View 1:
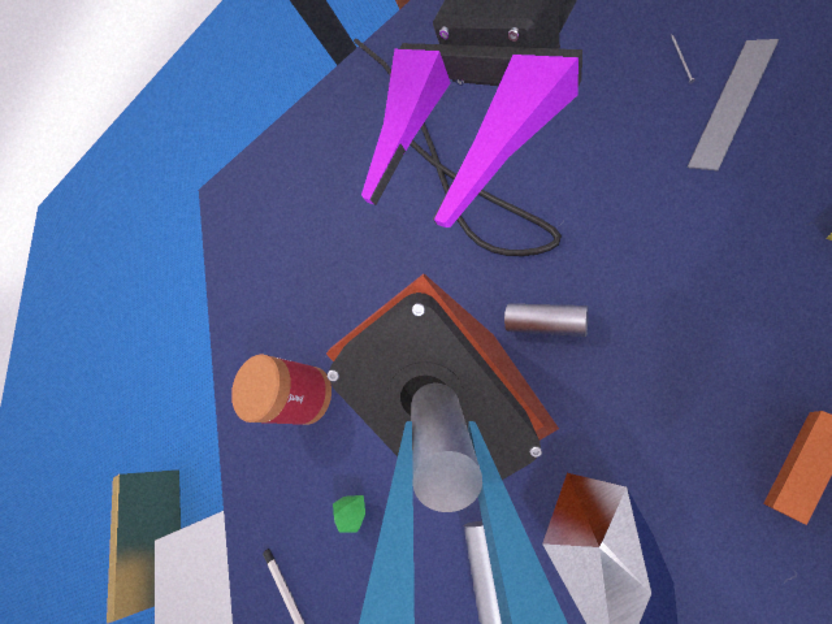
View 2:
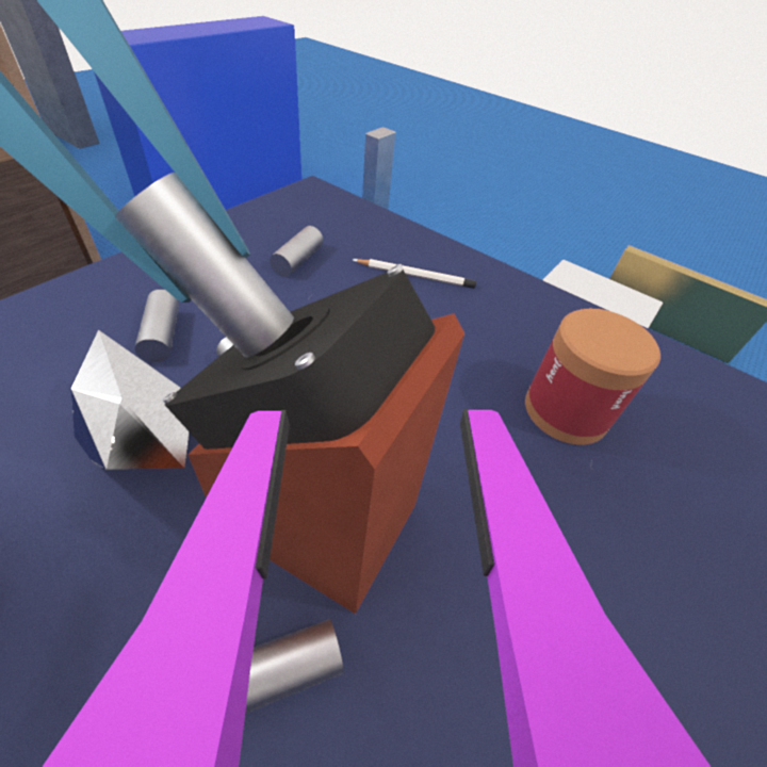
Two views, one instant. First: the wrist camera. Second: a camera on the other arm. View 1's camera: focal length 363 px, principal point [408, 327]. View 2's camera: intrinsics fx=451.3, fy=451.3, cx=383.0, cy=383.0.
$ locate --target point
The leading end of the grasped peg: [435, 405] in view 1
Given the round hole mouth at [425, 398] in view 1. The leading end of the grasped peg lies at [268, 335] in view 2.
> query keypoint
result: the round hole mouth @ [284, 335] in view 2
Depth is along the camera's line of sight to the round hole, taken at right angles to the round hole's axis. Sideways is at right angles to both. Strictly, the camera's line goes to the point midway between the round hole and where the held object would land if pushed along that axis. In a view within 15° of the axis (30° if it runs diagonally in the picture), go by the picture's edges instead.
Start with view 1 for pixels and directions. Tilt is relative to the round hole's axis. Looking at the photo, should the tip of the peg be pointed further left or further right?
It should be pointed further right.
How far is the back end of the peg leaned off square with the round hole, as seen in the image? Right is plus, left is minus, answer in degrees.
4°
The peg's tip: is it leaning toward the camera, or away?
away
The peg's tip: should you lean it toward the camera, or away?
toward
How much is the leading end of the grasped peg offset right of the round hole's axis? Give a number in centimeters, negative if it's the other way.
0.51
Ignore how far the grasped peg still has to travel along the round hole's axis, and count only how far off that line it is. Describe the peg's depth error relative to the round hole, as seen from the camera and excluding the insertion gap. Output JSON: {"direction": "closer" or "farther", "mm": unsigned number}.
{"direction": "farther", "mm": 1.9}
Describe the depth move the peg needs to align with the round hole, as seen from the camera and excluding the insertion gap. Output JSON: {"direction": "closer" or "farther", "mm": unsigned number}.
{"direction": "closer", "mm": 1.9}
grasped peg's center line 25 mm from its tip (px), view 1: [439, 430]
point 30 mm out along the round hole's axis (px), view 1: [423, 432]
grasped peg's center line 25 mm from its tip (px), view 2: [222, 283]
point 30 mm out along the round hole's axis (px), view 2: [235, 267]
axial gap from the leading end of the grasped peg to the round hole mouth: 0.30 cm
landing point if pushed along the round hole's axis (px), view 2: [273, 342]
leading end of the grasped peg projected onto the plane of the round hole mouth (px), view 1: [435, 402]
